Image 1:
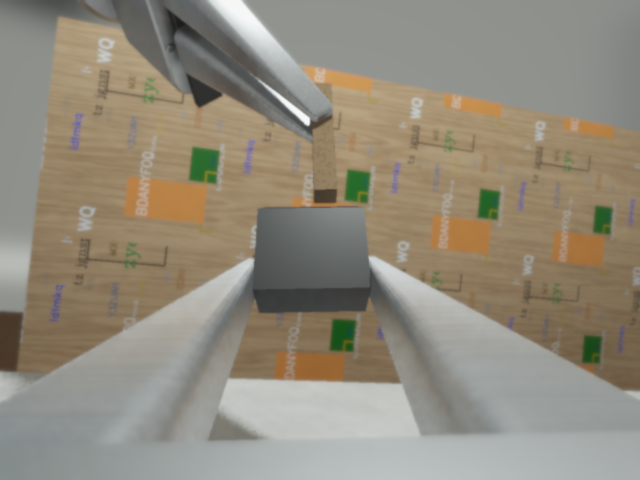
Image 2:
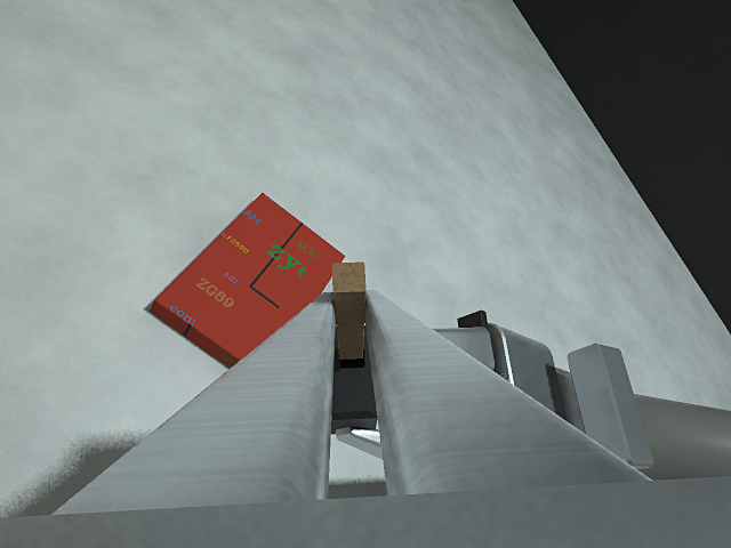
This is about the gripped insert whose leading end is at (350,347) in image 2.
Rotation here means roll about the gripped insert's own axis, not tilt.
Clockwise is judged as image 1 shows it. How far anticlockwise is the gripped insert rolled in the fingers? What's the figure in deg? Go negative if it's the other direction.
0

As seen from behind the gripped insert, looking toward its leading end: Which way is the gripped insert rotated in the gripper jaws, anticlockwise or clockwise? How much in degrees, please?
0°
